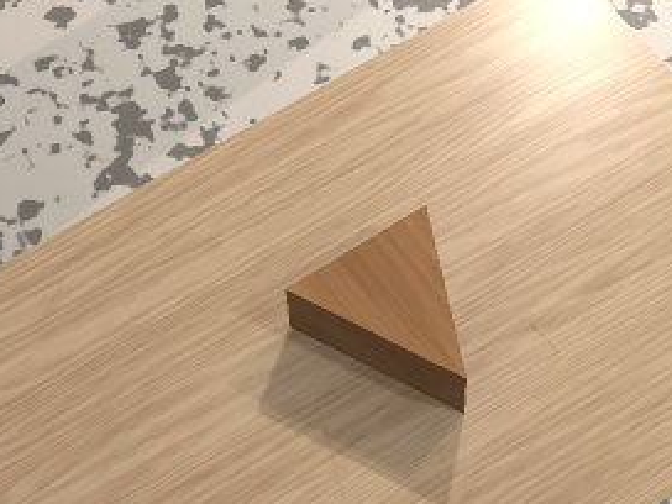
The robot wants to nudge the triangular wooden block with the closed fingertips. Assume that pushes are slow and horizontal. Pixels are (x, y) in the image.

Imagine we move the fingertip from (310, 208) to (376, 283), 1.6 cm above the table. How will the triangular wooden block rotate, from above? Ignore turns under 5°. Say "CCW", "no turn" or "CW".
no turn
